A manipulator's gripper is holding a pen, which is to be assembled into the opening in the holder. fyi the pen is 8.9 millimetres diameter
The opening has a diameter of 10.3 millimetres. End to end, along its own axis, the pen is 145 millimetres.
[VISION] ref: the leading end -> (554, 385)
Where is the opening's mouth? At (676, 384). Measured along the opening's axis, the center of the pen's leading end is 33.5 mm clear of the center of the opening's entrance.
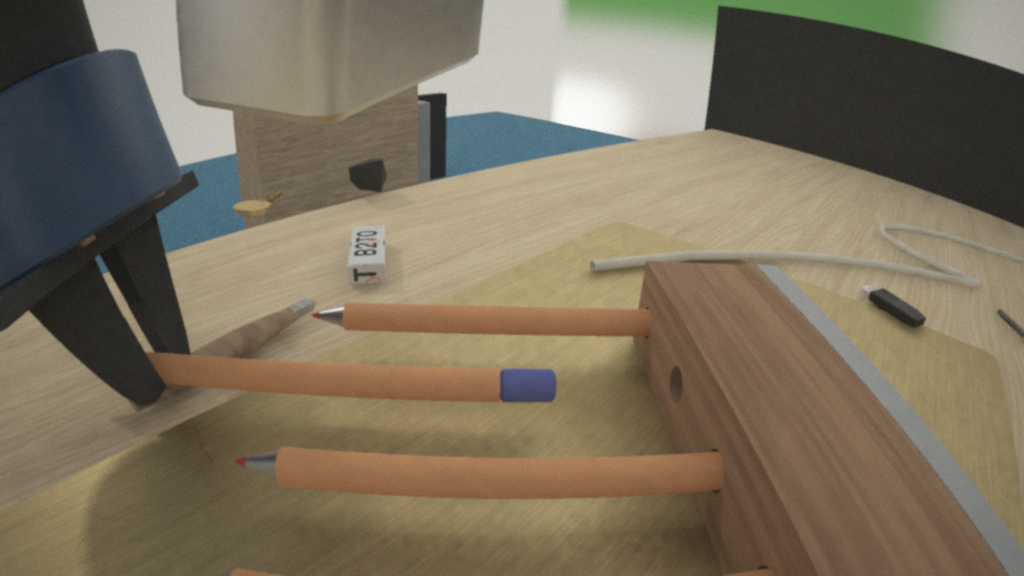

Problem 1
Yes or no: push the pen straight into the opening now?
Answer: Yes. It's lined up and straight, so push it straight in.

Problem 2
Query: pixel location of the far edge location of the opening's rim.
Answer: (669, 384)

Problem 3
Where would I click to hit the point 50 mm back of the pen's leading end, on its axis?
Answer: (364, 381)

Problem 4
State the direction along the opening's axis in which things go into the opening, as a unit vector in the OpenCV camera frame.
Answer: [1.00, 0.02, 0.05]

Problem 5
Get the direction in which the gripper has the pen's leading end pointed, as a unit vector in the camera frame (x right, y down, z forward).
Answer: [1.00, 0.02, 0.05]

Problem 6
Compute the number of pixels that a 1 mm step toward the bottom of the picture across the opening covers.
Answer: 3.7

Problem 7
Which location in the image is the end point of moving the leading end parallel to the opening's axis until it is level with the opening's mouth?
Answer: (675, 384)
